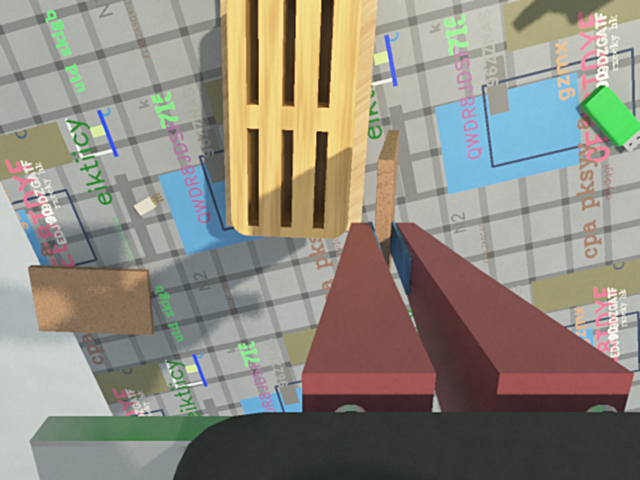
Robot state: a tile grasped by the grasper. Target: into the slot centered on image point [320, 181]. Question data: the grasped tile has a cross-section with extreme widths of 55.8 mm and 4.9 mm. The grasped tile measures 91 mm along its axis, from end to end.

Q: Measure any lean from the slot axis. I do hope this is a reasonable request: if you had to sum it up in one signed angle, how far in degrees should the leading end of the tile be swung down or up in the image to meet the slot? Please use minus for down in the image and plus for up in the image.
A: +2°

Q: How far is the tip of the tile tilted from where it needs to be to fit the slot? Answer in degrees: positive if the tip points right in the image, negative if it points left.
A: +10°

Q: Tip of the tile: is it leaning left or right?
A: Right.

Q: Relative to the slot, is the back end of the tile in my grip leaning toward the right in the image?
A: No

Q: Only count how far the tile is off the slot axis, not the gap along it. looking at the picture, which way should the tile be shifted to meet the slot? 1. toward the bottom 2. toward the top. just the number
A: 1

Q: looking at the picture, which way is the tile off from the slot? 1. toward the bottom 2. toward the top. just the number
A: 2

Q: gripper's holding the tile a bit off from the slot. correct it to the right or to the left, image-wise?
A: to the left

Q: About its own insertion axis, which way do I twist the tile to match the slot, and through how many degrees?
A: Clockwise, through 2 degrees.
